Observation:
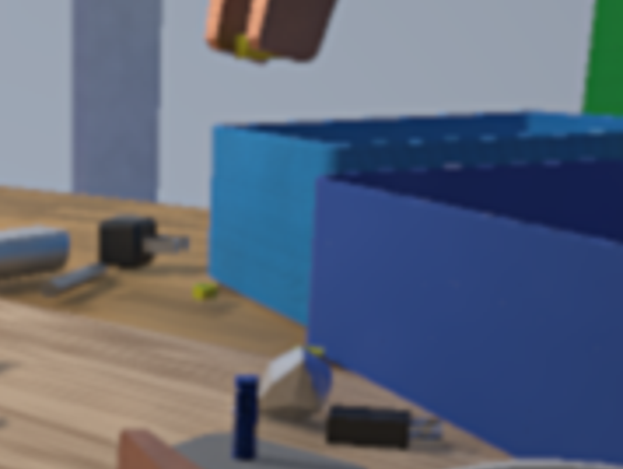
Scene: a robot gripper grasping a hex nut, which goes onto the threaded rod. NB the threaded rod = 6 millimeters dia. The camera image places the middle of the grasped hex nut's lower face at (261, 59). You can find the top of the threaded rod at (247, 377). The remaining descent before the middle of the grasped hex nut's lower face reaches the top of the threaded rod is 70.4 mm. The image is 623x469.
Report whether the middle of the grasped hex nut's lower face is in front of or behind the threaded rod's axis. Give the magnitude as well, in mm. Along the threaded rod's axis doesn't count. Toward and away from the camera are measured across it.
Can't tell exactly from this view: probably between 7.0 mm in front and 6.0 mm behind. I'd look again from closer, or from another side.
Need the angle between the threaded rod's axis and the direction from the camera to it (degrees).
75°
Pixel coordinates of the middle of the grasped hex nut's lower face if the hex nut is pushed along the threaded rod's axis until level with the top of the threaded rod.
(247, 377)
